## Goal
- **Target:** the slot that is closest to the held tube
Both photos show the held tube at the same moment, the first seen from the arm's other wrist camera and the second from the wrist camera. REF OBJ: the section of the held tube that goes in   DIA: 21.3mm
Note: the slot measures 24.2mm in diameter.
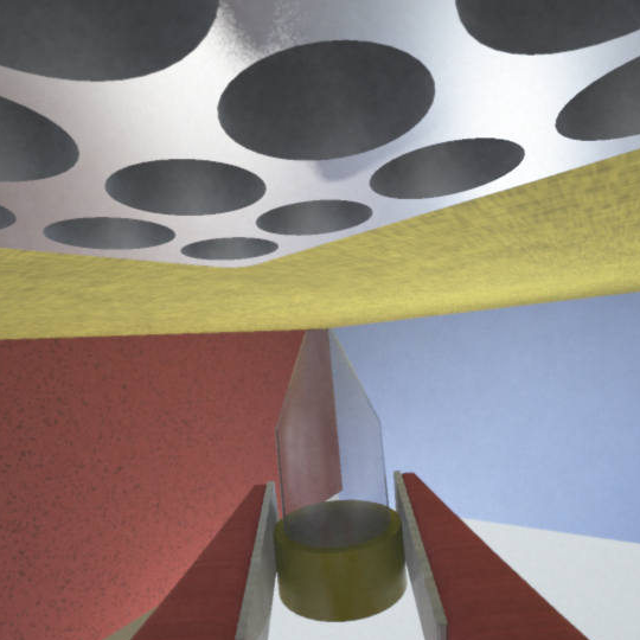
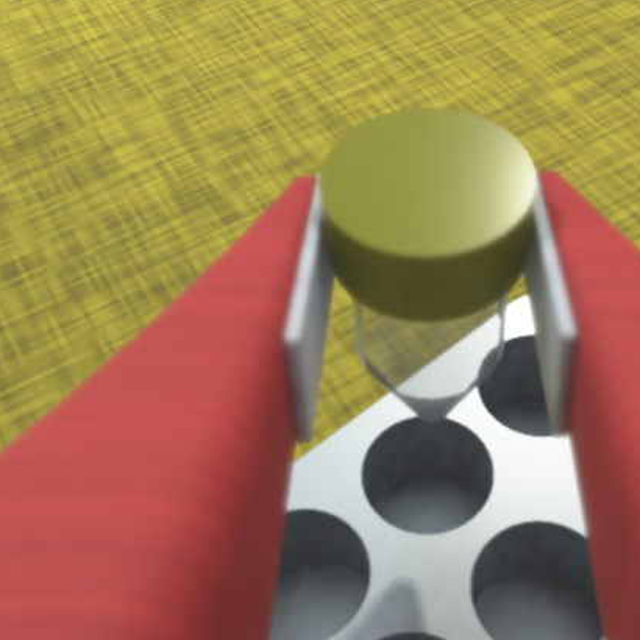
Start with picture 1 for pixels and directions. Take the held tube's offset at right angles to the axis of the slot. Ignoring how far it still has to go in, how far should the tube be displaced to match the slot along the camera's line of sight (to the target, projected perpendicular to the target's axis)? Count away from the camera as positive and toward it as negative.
+0.9 mm
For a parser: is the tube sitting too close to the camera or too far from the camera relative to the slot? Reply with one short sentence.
It is too close to the camera.
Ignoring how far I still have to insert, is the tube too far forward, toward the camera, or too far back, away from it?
It's too far forward.
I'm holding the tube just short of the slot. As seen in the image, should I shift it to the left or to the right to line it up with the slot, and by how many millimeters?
To the right, 1.1 mm
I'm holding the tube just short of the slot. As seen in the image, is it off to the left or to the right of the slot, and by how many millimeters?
To the left, 1.1 mm
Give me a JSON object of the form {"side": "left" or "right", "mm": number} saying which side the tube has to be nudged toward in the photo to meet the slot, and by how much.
{"side": "right", "mm": 1.1}
